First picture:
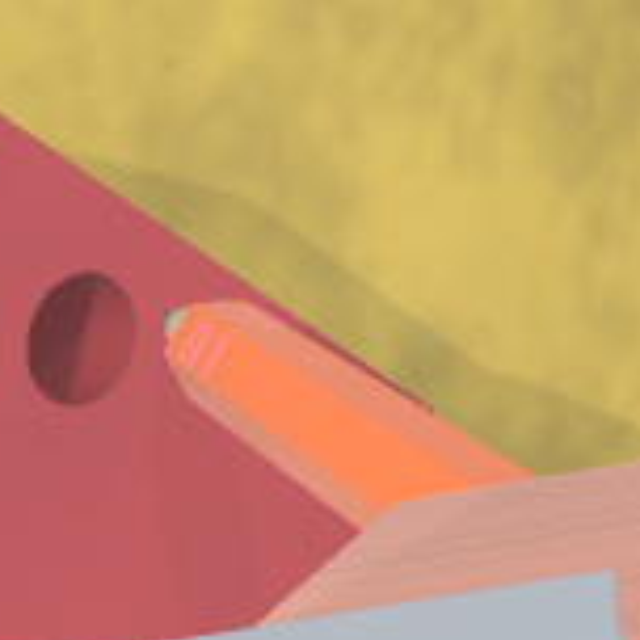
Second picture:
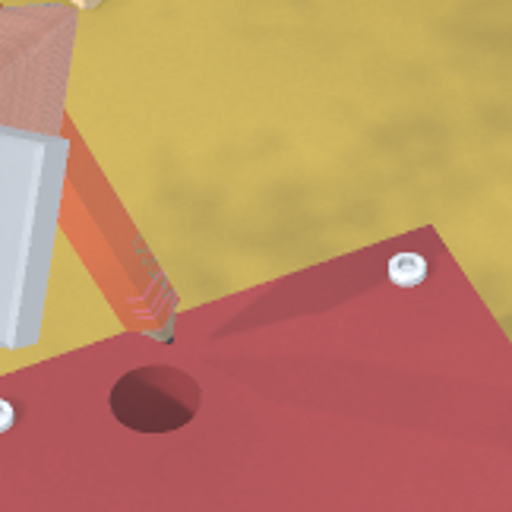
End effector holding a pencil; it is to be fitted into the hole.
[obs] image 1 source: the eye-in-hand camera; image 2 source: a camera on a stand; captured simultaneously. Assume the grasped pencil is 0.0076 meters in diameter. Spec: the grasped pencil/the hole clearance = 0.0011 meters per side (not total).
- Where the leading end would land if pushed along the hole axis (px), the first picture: [139, 310]
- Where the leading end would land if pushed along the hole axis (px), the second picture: [171, 363]

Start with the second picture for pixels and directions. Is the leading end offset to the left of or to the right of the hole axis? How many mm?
2.1 mm right

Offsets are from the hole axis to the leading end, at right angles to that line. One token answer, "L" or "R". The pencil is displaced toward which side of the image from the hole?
R
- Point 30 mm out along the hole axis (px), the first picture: [366, 399]
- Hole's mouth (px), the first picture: [82, 338]

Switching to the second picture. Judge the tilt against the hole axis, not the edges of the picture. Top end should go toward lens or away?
away

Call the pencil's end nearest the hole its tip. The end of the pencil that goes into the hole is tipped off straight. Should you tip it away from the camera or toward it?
toward
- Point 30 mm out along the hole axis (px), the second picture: [136, 204]
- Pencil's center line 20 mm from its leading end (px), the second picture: [124, 268]
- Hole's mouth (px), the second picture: [155, 398]
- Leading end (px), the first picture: [169, 316]
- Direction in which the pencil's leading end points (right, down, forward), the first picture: [-0.49, -0.04, 0.87]
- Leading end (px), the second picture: [169, 341]

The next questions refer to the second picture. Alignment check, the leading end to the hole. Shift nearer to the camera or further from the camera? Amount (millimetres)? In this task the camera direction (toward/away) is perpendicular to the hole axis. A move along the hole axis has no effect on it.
4.9 mm nearer

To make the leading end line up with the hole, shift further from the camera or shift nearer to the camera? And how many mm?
4.9 mm nearer
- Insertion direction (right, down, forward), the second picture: [0.12, 0.75, 0.65]
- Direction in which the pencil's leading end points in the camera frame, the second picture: [0.30, 0.47, 0.83]
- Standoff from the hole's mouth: 3.5 mm
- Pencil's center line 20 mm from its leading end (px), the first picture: [259, 377]

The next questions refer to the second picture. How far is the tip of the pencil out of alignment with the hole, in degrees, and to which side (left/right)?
12 degrees, right
